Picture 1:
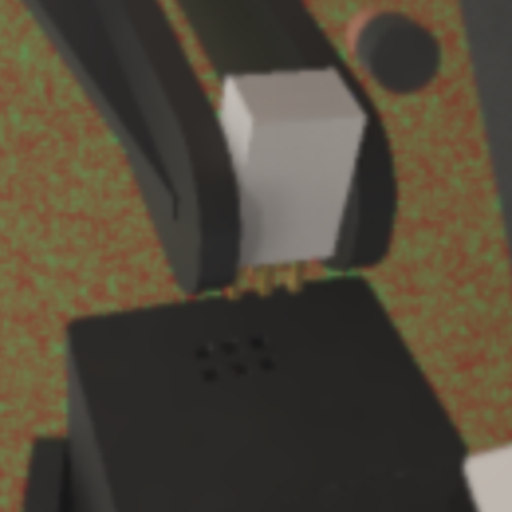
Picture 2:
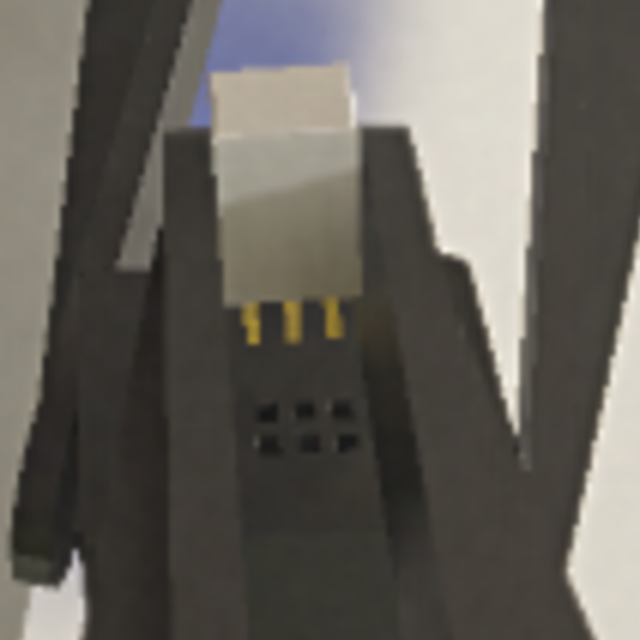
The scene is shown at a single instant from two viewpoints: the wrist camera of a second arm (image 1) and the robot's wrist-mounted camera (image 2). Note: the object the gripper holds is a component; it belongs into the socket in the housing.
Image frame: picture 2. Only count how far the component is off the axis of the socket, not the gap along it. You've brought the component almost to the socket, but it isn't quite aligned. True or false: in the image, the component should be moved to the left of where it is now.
False
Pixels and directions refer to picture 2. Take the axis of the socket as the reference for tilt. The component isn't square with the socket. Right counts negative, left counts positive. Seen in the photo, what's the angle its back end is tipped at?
2°
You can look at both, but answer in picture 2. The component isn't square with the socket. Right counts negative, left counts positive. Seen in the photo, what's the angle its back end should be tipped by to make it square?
-2°
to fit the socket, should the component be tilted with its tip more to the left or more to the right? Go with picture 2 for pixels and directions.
left
